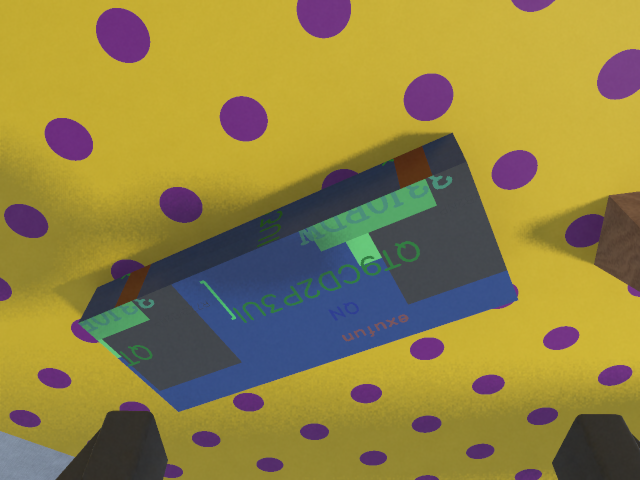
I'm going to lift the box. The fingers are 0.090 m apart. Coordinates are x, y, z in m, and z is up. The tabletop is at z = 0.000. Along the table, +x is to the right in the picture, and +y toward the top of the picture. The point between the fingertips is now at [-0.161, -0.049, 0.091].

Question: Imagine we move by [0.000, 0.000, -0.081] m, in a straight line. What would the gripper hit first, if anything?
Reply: The box

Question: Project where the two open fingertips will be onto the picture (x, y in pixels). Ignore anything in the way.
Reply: [220, 227] and [474, 229]

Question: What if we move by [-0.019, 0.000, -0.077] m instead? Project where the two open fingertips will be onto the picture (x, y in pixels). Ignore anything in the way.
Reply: [162, 234] and [422, 236]

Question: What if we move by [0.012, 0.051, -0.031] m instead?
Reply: [212, 170] and [632, 173]

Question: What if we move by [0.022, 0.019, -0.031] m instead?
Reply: [267, 281] and [626, 284]
